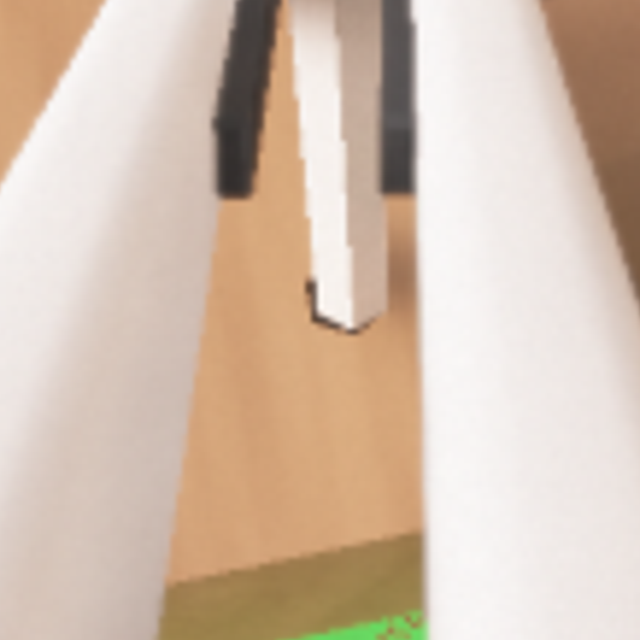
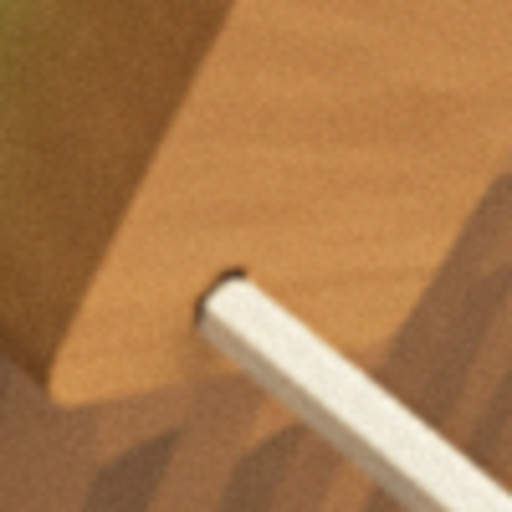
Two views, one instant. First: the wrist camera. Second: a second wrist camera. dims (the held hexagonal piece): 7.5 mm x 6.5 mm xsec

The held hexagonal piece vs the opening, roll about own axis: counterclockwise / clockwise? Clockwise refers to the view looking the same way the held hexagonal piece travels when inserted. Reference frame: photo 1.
Clockwise
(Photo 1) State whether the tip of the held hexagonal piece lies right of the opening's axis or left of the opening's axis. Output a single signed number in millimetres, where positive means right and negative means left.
+0.6
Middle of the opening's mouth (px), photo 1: [346, 294]
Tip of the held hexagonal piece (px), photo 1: [353, 293]
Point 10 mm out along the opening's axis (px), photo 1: [344, 250]
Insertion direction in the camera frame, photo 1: [-0.02, 0.57, 0.82]
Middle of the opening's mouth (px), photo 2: [220, 296]
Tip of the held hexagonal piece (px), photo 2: [223, 307]
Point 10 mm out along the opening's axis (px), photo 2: [287, 351]
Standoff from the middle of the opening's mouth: 1.2 mm
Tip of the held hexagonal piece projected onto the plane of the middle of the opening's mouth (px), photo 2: [215, 301]
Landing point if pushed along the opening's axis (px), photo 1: [353, 298]
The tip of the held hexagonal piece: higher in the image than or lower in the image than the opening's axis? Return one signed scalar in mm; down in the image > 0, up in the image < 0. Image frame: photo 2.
+0.7
